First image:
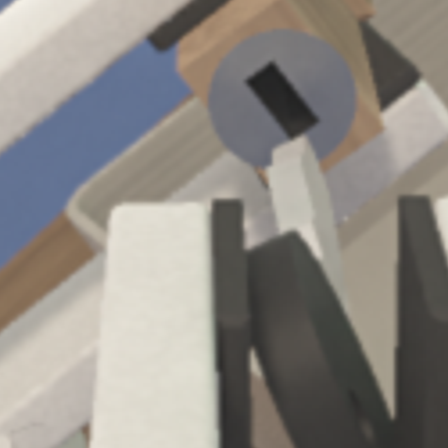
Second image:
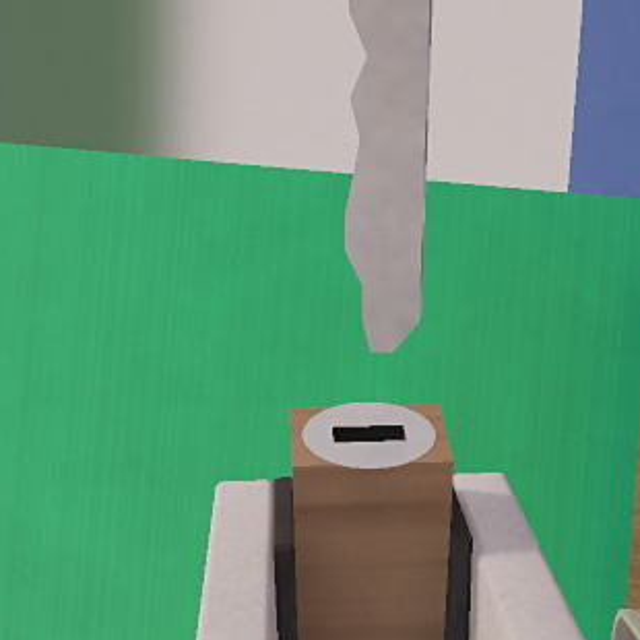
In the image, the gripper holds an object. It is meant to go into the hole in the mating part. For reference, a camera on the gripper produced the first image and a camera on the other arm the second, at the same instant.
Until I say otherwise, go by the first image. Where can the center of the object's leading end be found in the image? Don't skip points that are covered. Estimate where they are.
(294, 152)
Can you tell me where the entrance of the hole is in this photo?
(282, 101)
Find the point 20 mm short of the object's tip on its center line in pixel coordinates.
(309, 254)
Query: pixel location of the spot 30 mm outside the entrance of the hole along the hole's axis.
(300, 246)
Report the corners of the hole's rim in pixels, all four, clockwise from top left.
(243, 80), (272, 59), (320, 121), (292, 141)
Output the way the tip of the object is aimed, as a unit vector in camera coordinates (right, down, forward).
[-0.05, -0.40, 0.91]
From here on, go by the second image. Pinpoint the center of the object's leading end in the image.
(383, 345)
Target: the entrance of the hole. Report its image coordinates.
(368, 434)
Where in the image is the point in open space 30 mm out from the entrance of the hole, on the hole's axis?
(371, 105)
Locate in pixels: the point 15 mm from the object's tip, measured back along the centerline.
(385, 178)
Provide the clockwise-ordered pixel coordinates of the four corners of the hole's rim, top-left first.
(332, 427), (403, 425), (406, 441), (333, 443)
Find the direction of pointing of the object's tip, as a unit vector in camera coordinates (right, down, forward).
[-0.01, 0.84, 0.55]
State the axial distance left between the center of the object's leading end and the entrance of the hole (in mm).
9.1
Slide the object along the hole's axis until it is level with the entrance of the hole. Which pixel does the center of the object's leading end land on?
(381, 434)
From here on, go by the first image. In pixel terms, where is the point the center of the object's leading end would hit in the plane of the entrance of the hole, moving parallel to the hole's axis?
(289, 112)
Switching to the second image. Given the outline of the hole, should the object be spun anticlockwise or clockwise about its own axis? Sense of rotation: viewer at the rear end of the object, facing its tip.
anticlockwise
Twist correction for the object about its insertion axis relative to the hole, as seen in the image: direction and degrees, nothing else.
counterclockwise 12°
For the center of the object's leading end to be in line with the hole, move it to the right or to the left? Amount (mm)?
1.2 mm left
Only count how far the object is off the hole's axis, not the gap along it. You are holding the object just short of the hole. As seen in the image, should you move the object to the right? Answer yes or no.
No
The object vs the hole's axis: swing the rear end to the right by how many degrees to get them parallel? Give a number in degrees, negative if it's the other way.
0
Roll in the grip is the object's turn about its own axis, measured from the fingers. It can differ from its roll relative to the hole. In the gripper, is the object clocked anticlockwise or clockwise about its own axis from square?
anticlockwise
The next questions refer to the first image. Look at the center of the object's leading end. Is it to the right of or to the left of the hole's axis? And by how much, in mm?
0.5 mm right
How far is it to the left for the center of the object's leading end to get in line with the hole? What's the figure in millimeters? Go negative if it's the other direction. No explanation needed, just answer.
0.5
